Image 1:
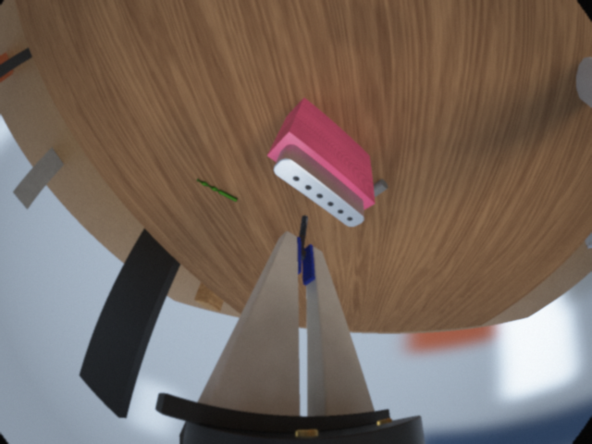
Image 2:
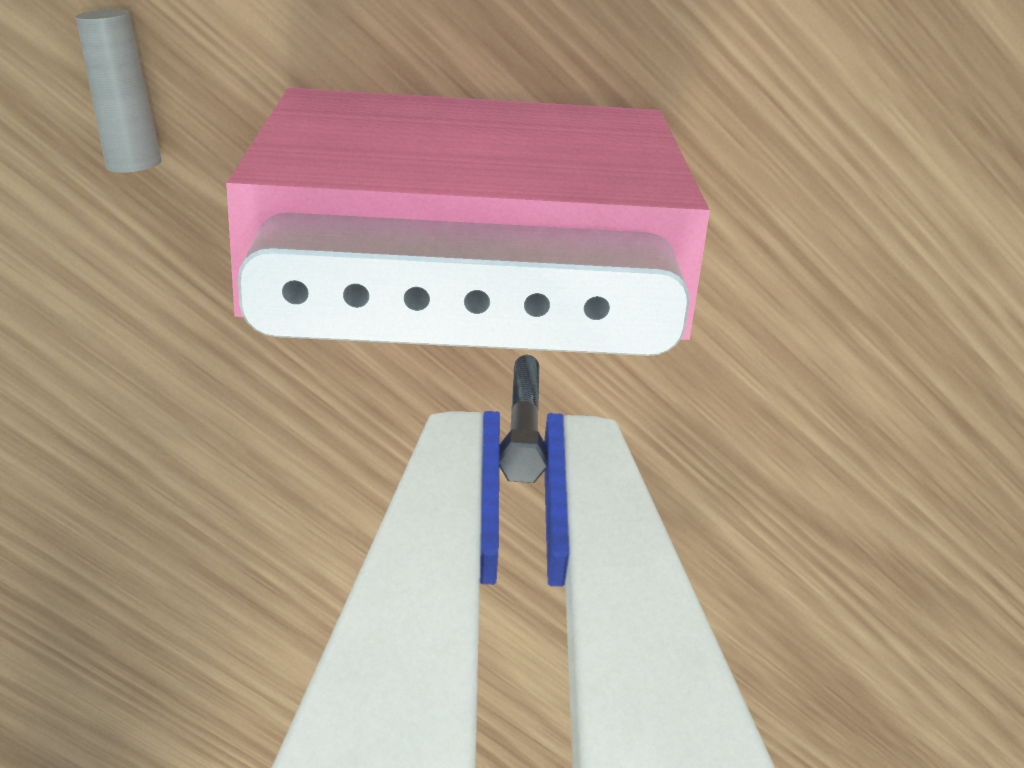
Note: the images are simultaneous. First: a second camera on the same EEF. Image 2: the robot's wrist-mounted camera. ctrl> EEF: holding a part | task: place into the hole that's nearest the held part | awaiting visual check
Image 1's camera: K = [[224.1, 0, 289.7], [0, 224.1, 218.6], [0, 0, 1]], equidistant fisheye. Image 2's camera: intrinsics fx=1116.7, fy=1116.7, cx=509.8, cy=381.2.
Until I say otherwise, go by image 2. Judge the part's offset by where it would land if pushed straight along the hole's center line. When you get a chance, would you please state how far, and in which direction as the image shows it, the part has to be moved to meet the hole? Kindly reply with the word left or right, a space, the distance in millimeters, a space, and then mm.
right 2 mm
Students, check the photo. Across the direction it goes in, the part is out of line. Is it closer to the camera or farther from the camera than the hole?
Closer
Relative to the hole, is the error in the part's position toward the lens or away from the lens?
Toward the lens
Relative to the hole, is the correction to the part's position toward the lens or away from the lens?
Away from the lens
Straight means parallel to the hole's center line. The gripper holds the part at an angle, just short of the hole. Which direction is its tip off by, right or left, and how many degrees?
Right, 2.7 degrees
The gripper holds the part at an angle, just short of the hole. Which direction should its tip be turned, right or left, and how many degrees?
Left, 2.7 degrees
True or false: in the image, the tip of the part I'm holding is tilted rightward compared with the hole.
True
